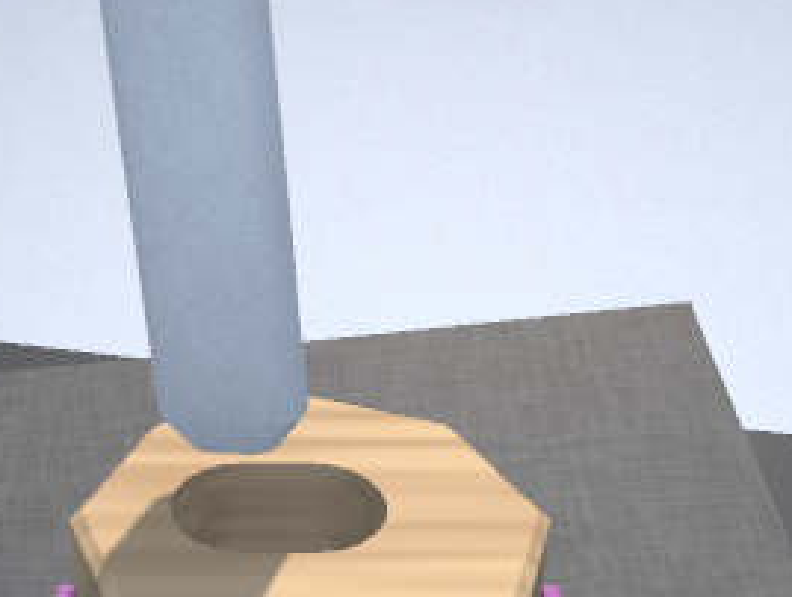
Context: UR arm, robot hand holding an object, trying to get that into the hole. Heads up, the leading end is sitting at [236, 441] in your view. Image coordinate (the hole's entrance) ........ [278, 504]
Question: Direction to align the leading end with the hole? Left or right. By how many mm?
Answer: 4 mm right
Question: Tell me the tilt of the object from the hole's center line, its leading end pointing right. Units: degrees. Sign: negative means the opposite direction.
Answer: 6
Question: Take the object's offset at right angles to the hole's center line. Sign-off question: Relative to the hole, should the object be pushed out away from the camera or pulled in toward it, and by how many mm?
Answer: In toward the camera, 3 mm
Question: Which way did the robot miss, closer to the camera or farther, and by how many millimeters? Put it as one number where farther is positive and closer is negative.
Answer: +3 mm
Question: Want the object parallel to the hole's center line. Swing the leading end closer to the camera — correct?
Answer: no
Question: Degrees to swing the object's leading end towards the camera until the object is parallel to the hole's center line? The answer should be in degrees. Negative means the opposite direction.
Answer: -4
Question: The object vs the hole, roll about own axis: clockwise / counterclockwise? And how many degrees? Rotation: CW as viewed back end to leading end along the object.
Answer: 16° clockwise
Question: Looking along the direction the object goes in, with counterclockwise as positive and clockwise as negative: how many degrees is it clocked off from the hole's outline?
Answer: -16°
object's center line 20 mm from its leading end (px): [215, 263]
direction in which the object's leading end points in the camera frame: [0.11, 0.95, 0.30]
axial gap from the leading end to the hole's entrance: 6 mm
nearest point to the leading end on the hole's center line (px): [279, 455]
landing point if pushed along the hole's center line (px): [236, 489]
